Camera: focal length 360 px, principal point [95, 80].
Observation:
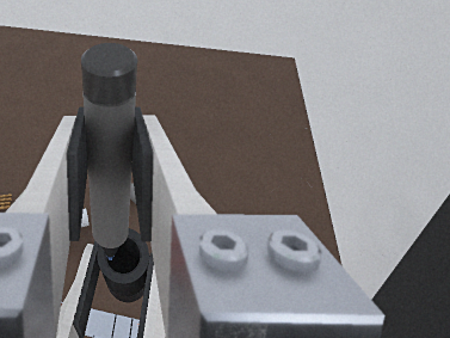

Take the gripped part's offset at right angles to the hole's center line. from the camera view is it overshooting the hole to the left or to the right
to the left
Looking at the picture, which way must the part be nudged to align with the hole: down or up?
Up
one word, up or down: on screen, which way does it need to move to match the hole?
up
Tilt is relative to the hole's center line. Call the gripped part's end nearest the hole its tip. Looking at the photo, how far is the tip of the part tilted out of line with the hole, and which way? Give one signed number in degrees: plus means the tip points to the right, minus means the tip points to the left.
-4°
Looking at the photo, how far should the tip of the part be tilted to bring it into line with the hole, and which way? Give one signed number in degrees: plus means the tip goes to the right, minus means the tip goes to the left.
4°
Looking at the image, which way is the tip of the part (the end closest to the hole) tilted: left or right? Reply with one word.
left
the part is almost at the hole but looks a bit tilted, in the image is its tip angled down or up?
its tip is angled down.
